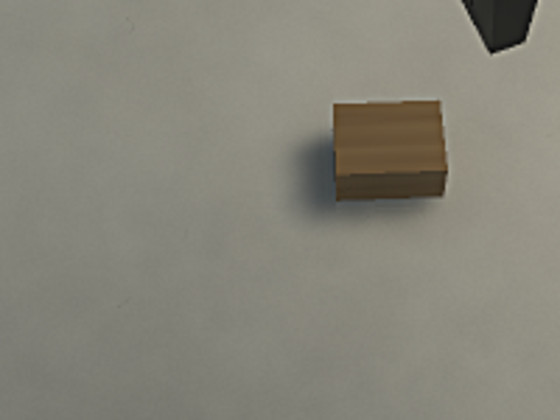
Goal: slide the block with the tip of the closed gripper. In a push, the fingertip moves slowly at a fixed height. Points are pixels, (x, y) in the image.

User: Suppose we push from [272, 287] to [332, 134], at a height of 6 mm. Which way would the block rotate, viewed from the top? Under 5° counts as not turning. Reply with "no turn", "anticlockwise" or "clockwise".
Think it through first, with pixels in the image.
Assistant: In the image, it goes mostly up.
The center of mass is at [388, 150].
The push's line passes left of the center of mass.
Pushing up, left of the center of mass, turns it clockwise.
Answer: clockwise
